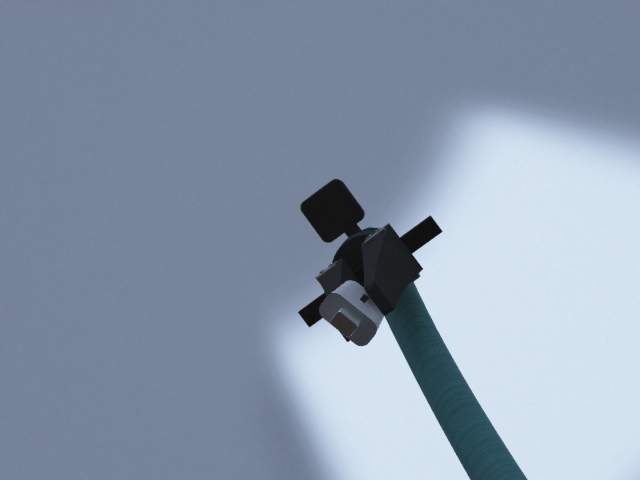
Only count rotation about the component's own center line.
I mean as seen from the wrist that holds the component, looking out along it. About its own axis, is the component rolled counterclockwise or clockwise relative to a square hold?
Clockwise
